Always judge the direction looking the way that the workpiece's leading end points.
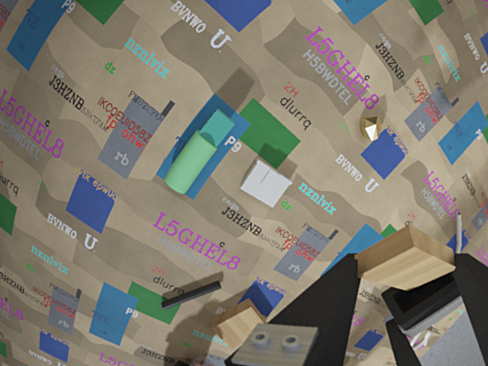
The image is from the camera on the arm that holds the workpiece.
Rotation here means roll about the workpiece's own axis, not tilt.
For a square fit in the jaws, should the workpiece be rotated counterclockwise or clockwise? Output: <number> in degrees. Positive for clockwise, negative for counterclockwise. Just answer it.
13.8
